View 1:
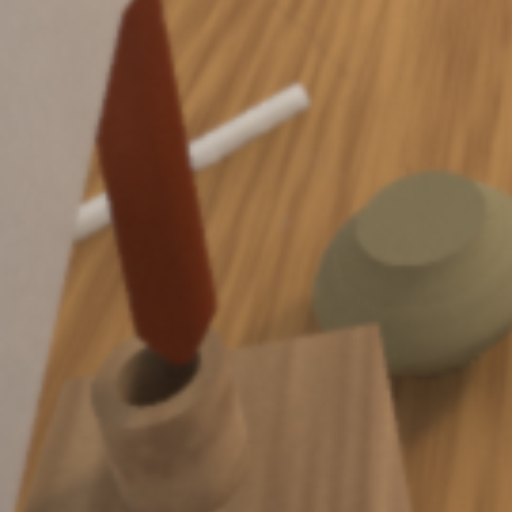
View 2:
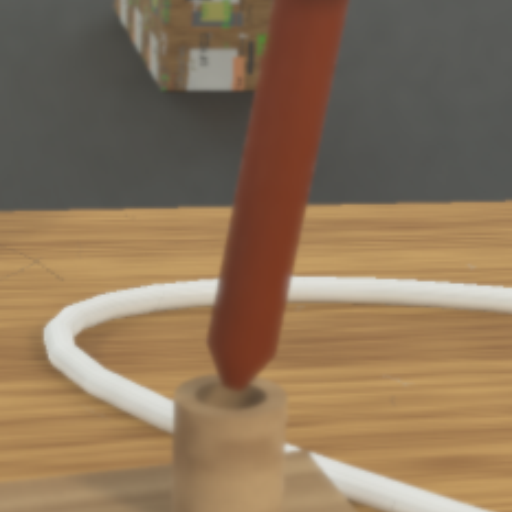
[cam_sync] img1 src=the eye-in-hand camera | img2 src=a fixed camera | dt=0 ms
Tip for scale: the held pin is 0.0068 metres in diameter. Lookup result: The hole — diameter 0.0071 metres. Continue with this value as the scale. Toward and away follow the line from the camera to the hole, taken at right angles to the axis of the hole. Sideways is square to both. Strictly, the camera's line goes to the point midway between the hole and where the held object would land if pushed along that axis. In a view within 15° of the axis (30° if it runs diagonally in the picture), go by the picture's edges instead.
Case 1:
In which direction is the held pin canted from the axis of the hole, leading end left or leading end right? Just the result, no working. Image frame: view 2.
left

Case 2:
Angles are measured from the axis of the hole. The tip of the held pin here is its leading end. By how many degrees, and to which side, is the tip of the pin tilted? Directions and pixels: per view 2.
9° to the left

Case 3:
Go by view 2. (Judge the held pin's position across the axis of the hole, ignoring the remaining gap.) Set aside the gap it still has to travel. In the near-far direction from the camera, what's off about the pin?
It's too near the camera.

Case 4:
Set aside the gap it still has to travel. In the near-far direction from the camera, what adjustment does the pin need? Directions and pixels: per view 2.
Move it farther from the camera.

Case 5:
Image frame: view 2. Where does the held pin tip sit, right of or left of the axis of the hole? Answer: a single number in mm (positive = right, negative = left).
0.2

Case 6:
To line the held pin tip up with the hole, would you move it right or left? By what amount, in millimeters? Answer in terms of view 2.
0.2 mm left

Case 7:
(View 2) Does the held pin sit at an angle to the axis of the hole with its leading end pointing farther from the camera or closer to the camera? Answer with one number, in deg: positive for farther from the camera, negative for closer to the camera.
-3
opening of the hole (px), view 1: (158, 371)
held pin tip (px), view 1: (184, 355)
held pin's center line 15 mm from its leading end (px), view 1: (155, 209)
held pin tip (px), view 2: (233, 386)
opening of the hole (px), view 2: (230, 395)
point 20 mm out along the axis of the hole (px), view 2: (238, 203)
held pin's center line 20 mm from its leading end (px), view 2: (272, 191)
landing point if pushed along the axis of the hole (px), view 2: (232, 406)
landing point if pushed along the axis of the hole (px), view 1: (188, 371)
